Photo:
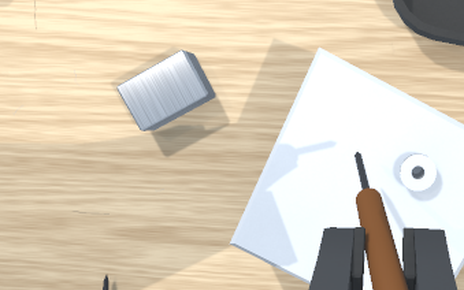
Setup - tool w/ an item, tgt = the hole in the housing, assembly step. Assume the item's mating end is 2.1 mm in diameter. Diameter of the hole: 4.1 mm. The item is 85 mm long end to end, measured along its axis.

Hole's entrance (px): (418, 172)
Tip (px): (357, 151)
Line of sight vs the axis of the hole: 6°
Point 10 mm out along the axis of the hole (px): (419, 175)
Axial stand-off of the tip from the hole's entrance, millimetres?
Unclear from nearly end-on: about 1 to 19 mm. A side view would settle it.
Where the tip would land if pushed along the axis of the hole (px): (358, 150)
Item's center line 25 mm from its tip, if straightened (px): (349, 156)
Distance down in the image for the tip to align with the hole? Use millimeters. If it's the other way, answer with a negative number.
6.8
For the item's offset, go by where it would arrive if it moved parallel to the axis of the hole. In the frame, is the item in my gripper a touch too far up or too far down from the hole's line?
up
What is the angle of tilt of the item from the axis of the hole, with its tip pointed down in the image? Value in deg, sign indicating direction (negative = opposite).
-19
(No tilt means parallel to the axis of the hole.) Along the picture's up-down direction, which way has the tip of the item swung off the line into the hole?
Upward
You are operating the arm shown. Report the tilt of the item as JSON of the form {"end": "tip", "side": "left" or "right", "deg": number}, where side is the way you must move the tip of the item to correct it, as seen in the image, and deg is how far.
{"end": "tip", "side": "right", "deg": 9}
